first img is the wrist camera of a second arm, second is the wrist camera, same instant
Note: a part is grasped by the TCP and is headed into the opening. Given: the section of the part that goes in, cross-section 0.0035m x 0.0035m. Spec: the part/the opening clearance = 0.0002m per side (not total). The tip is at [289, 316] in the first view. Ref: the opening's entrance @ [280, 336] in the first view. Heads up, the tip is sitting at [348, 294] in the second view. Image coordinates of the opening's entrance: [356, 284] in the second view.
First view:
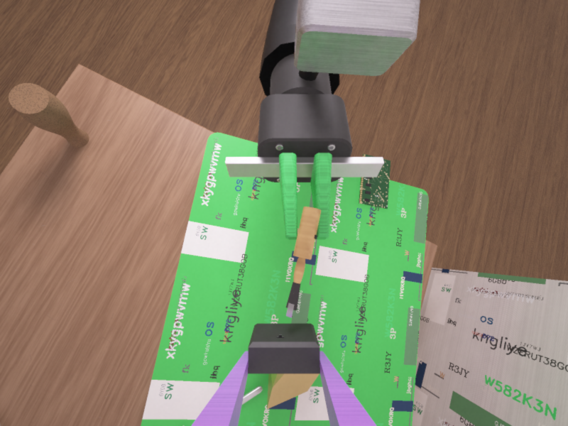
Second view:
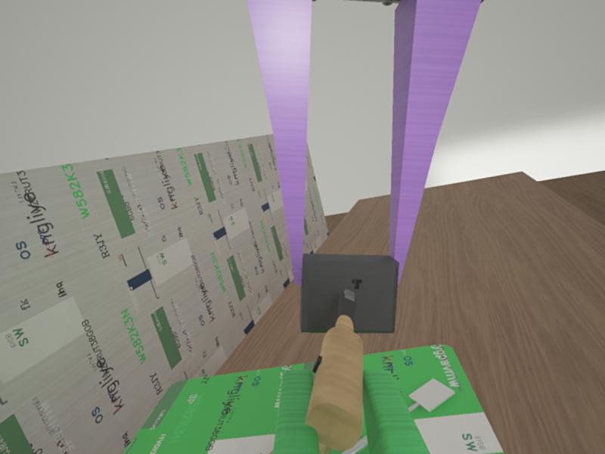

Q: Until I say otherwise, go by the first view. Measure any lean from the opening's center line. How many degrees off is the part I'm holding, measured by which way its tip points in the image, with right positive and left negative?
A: -12°
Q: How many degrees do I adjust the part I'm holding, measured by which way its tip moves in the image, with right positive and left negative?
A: 12°
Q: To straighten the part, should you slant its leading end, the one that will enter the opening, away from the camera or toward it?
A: away
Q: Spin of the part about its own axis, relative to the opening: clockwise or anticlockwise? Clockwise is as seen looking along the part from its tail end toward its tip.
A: clockwise
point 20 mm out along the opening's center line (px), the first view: [280, 301]
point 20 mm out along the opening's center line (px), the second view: [368, 301]
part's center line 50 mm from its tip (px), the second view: [338, 380]
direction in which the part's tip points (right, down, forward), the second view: [0.17, -0.21, 0.96]
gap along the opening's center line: 11 mm
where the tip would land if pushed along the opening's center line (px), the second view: [343, 285]
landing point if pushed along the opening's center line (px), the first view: [289, 335]
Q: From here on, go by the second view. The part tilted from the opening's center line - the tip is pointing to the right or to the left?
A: right
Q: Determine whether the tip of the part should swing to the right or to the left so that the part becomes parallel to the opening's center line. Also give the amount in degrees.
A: left, 13°
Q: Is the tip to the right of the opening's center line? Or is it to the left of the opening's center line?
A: left
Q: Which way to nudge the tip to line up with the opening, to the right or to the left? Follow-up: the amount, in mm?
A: right, 5 mm
